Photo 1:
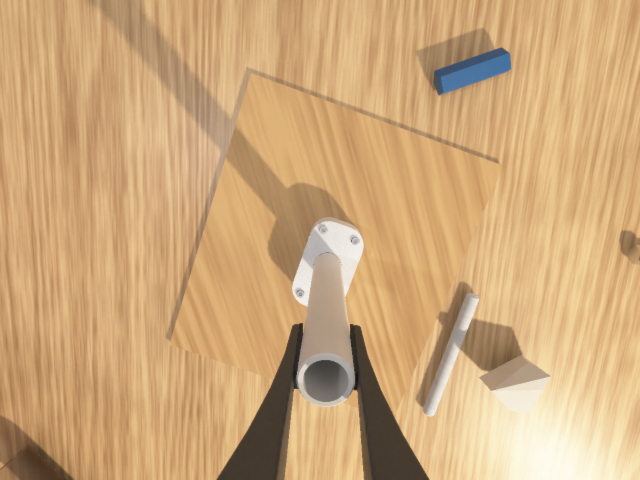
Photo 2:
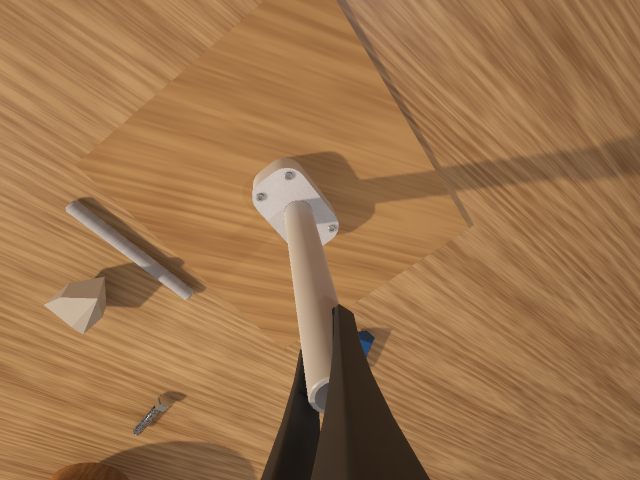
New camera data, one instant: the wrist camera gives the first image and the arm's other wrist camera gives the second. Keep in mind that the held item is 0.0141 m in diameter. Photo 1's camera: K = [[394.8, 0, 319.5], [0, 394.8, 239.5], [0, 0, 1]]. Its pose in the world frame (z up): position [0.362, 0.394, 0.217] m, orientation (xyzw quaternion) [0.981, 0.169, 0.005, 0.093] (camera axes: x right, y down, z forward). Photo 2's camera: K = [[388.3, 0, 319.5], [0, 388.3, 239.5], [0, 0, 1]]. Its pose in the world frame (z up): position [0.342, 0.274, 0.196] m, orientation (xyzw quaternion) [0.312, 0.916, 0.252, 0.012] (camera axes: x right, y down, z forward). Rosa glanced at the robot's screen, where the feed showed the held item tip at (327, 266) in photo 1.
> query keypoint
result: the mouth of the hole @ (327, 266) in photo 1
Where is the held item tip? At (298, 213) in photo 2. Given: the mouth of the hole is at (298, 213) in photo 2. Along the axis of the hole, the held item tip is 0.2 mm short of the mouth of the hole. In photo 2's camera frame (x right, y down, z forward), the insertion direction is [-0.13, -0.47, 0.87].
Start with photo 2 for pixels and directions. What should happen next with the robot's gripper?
It's lined up and straight, so guide it straight in.
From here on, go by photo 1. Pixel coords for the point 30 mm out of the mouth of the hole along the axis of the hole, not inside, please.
(327, 283)
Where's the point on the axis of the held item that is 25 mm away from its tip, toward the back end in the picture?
(327, 280)
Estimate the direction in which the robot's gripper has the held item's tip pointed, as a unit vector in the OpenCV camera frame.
[0.02, -0.18, 0.98]
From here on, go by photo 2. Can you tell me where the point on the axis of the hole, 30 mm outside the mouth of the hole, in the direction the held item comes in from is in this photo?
(304, 242)
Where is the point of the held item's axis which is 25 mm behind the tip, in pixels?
(303, 237)
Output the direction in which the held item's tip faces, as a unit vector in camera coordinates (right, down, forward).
[-0.13, -0.47, 0.87]
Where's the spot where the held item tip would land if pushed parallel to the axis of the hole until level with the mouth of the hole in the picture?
(298, 213)
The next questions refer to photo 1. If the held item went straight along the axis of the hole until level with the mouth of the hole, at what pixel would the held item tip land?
(327, 266)
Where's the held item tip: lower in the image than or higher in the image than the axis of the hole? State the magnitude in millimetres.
0.0 mm
